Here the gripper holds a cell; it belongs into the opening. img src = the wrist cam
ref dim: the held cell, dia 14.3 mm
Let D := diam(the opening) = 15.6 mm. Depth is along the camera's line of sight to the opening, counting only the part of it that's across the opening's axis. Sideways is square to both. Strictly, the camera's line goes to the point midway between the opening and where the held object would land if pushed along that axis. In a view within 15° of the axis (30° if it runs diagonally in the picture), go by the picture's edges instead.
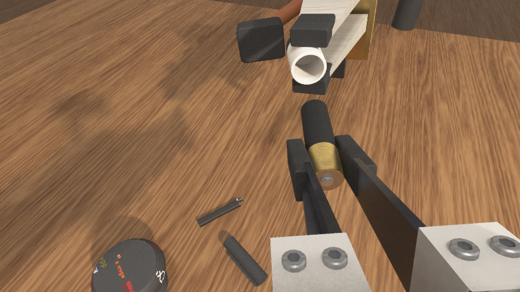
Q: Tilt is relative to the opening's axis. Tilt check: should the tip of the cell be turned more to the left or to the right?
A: left

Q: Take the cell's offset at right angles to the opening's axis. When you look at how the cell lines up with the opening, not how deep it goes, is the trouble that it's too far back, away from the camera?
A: Yes

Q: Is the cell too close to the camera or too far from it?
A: Too far
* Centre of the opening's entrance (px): [308, 69]
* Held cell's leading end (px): [313, 110]
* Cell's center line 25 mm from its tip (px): [319, 140]
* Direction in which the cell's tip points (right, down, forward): [0.03, -0.68, 0.73]
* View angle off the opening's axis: 29°
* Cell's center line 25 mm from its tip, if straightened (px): [322, 140]
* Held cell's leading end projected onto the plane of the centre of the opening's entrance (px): [311, 103]
